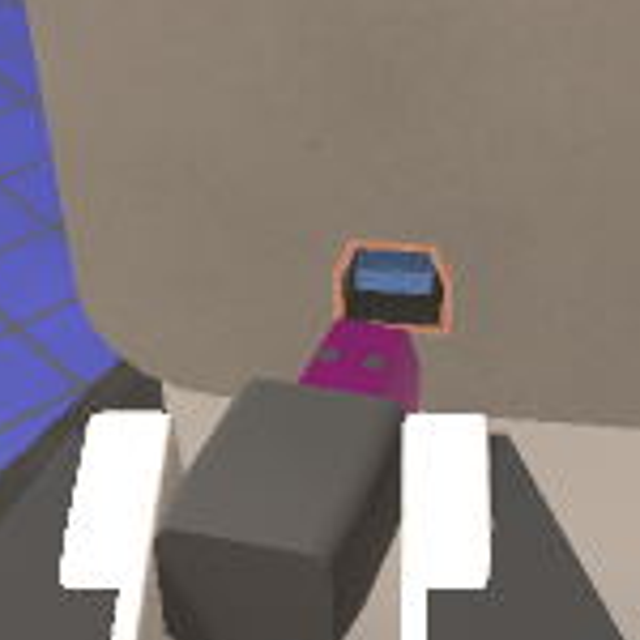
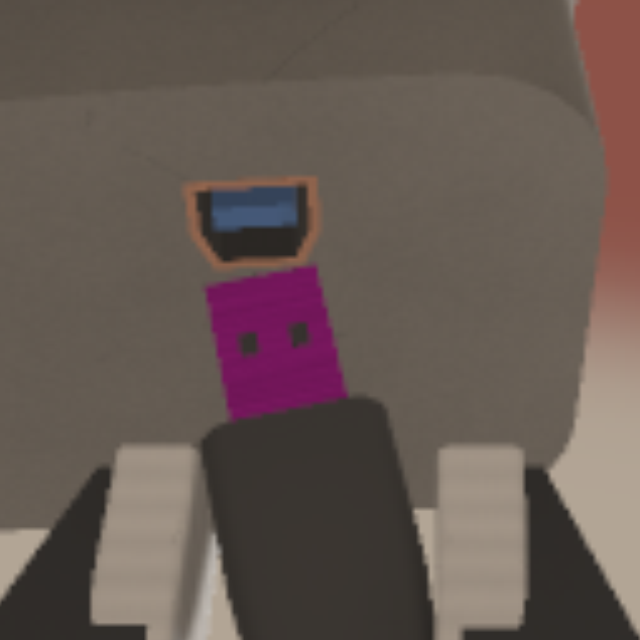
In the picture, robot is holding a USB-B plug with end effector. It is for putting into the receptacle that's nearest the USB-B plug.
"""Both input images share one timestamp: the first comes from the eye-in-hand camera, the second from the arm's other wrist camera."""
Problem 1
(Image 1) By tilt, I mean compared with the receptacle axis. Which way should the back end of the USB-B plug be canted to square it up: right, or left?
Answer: It should be canted right.
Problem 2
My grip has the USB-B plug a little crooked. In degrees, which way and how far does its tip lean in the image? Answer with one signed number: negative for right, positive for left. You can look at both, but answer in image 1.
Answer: -10°
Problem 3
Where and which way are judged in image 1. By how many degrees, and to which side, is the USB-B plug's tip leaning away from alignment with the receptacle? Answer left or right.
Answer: 10 degrees, right
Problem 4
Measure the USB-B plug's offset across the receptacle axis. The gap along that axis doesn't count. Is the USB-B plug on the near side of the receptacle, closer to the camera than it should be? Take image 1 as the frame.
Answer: No
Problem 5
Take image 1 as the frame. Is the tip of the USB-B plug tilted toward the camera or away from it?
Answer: away
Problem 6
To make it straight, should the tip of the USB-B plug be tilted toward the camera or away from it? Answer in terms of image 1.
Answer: The tip should be tilted 8° toward the camera.
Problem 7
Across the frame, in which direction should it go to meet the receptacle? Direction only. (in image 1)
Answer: right
